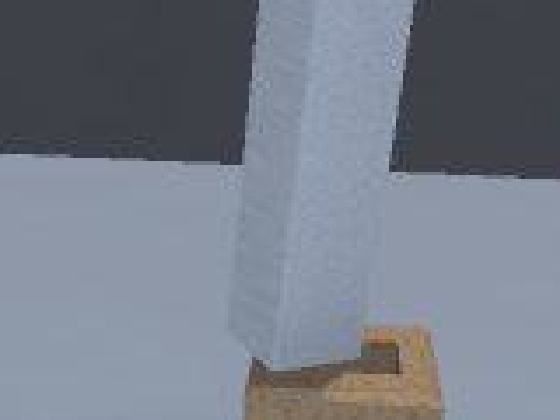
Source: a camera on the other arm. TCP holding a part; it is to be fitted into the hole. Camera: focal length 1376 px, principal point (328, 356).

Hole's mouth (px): (346, 355)
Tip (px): (292, 342)
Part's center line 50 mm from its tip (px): (324, 91)
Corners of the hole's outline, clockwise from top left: (296, 336), (397, 342), (401, 375), (292, 369)
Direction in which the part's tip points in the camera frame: [-0.13, 0.89, 0.44]
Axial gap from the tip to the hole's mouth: 2.5 mm
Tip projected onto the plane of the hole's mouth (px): (291, 355)
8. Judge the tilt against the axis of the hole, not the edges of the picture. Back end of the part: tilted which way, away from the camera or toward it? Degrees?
Toward the camera, 8°
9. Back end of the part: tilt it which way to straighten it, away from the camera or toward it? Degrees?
Away from the camera, 8°
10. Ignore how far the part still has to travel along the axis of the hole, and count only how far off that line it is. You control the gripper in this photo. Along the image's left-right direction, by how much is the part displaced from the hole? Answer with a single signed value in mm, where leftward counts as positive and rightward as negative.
+10.8 mm
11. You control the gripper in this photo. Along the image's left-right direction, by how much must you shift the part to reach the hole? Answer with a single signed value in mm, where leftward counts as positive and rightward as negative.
-10.8 mm
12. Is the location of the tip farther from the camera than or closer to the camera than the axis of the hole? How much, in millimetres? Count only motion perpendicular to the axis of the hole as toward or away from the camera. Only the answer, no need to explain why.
Closer, 1.4 mm
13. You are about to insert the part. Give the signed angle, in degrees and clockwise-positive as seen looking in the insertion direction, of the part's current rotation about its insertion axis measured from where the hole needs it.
-33°
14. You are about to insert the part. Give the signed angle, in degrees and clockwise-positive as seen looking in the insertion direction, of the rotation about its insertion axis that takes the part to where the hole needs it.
+33°
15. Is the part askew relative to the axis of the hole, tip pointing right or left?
Left
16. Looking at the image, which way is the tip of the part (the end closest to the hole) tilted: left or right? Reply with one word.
left
